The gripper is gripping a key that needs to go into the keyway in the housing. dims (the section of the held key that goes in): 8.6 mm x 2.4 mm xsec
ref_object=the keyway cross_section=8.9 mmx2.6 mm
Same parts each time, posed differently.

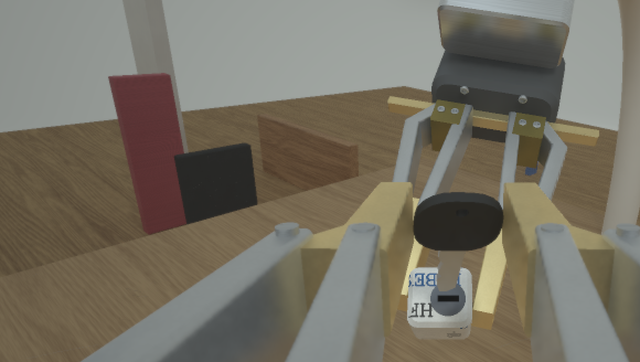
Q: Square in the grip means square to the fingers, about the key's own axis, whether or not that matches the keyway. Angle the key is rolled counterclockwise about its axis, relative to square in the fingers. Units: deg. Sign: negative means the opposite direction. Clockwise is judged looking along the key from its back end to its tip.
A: 4.0
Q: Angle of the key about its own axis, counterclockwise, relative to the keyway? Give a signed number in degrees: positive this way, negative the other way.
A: 3.2
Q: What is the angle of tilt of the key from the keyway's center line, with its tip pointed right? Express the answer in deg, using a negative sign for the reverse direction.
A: -7.5

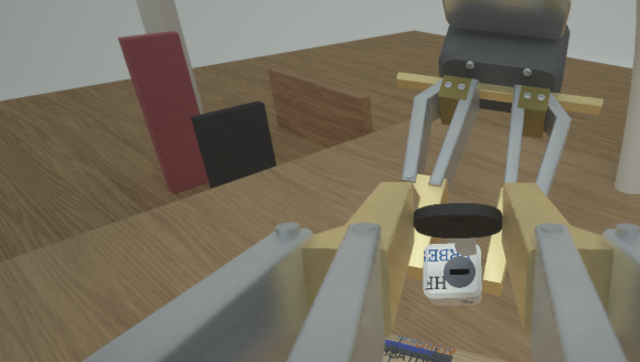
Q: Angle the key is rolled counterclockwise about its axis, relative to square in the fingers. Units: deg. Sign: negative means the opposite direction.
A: 0.2
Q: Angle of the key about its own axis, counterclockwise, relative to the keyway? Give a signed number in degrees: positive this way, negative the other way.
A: -1.0
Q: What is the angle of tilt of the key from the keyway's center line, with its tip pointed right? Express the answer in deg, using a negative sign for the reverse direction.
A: 1.5

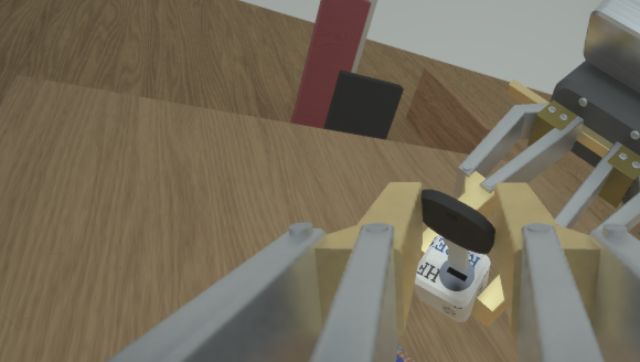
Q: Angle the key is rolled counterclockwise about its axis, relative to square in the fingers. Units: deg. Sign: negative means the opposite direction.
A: -29.5
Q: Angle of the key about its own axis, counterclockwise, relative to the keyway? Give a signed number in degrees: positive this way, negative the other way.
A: 0.0
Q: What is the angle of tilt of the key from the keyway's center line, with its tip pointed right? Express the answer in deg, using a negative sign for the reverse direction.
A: 0.1

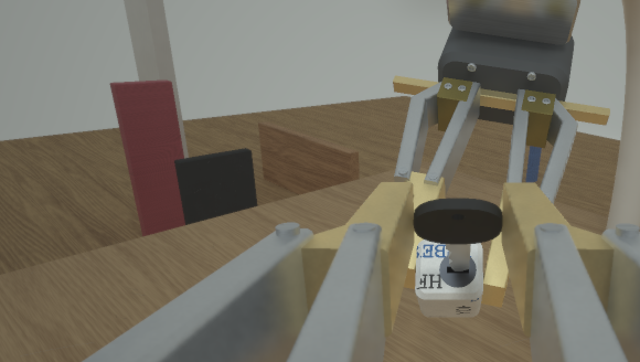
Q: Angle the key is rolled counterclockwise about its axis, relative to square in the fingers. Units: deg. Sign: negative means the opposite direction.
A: 0.0
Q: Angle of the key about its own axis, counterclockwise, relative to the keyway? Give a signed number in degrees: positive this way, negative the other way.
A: 0.0
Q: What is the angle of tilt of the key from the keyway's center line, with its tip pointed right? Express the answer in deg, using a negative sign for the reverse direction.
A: 0.0

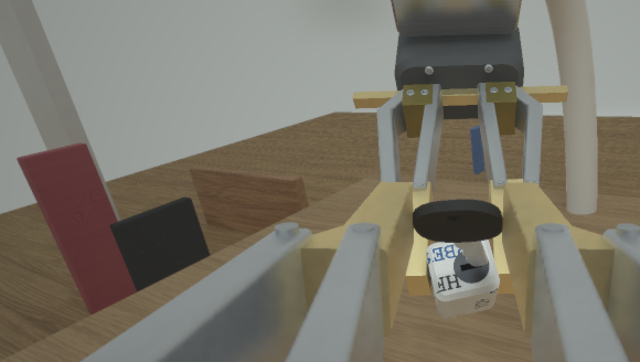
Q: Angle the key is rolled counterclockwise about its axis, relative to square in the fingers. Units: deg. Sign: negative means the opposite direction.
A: 0.2
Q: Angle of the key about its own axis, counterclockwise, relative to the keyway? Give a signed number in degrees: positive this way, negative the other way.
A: -13.3
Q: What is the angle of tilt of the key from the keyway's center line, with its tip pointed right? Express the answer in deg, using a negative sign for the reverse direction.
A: 9.6

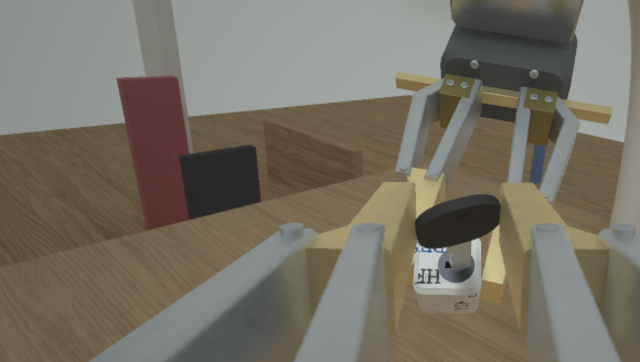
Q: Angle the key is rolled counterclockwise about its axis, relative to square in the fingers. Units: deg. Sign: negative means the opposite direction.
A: 16.3
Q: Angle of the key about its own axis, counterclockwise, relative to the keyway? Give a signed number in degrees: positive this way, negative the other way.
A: 17.2
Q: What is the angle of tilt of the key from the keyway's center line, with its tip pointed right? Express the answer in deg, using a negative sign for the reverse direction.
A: 0.0

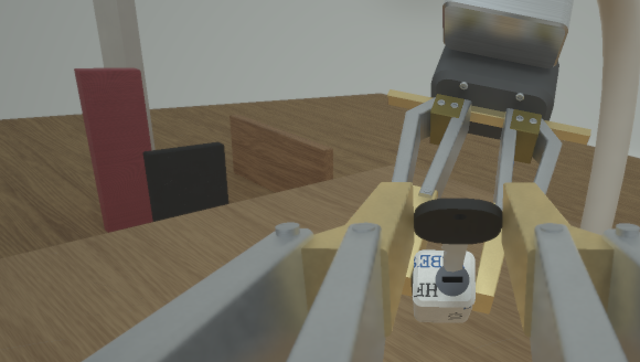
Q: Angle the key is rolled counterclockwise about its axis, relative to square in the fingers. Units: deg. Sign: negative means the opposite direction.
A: 0.0
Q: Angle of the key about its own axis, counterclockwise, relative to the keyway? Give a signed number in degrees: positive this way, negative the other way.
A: 0.0
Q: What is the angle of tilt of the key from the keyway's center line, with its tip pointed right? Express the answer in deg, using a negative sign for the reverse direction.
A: 0.0

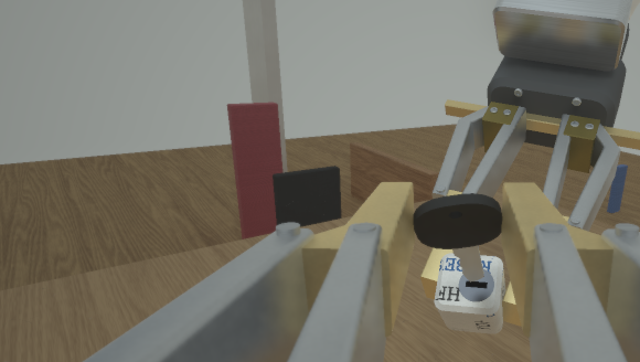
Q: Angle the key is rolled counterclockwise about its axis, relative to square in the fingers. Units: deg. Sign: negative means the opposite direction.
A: 5.1
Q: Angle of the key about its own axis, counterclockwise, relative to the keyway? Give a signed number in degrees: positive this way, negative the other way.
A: 12.7
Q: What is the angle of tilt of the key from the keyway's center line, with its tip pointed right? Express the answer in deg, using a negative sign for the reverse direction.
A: 0.0
